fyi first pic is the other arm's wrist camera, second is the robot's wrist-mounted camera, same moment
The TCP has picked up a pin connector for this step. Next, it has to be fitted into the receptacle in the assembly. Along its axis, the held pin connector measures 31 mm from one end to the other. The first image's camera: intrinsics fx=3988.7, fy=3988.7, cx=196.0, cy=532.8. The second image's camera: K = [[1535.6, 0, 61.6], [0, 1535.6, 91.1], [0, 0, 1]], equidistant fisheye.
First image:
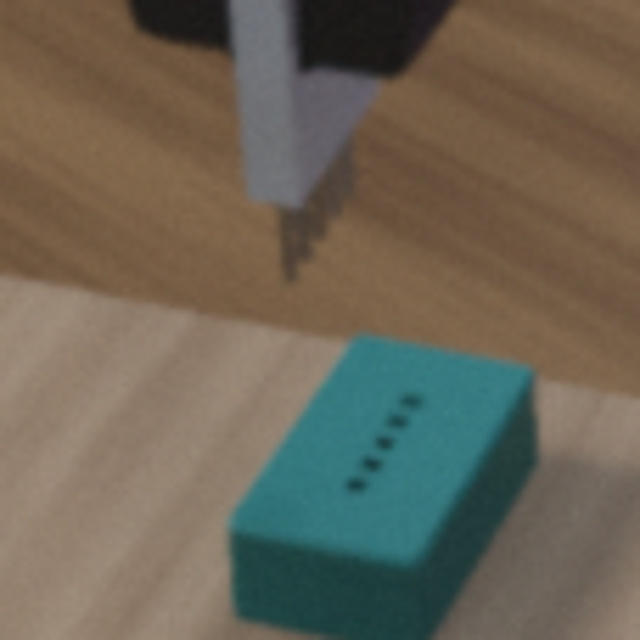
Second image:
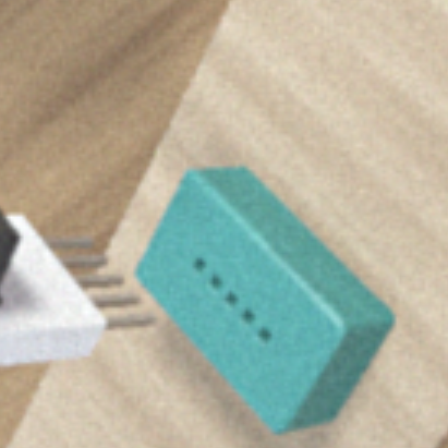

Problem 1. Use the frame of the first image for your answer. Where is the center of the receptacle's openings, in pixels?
[385, 442]
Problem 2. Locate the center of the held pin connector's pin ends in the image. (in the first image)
[320, 236]
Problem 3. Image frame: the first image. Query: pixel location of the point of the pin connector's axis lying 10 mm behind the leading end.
[311, 107]
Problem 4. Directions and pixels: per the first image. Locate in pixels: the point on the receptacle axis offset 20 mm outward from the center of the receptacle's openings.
[376, 188]
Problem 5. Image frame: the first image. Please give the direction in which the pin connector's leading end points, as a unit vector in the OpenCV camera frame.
[0.08, 0.77, 0.63]
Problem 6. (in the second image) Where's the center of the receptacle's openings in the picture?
[230, 300]
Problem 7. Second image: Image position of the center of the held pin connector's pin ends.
[121, 279]
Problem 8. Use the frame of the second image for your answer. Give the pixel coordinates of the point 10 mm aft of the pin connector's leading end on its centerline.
[27, 285]
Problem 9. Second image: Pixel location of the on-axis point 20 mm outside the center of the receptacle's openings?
[67, 321]
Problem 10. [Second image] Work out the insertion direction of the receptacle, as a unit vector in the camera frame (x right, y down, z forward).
[0.76, 0.00, 0.65]
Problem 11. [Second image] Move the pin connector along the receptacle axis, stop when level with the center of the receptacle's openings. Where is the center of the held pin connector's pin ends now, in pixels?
[246, 265]
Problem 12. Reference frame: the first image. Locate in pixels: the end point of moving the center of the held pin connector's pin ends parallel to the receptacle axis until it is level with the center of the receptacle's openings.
[329, 433]
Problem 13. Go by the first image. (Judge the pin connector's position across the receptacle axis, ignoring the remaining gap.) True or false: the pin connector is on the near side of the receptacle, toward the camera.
False
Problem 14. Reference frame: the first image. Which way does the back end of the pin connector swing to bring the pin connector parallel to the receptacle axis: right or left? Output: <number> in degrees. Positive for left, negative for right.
-1
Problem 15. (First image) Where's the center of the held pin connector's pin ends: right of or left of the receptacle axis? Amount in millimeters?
left, 3.7 mm
